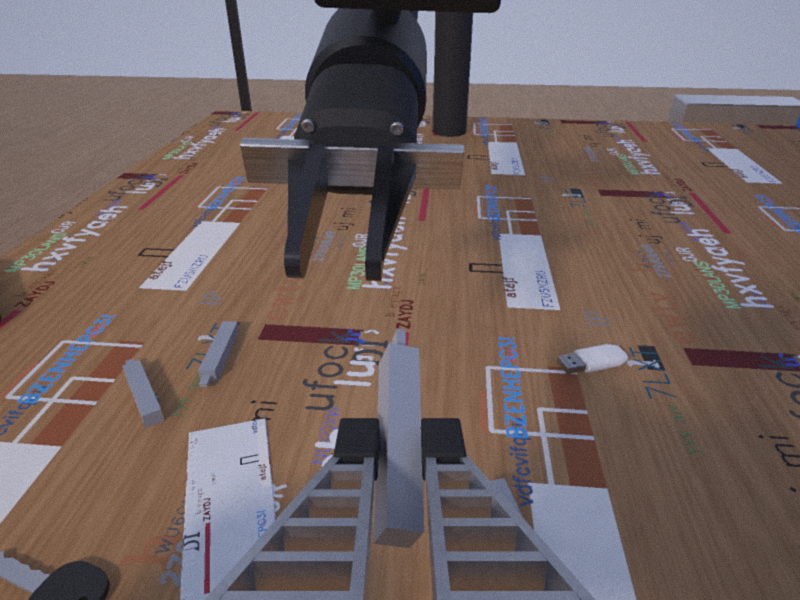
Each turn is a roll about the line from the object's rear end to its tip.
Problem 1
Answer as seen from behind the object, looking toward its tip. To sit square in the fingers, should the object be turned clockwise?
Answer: no
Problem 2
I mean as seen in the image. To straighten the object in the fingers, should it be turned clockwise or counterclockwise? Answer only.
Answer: counterclockwise
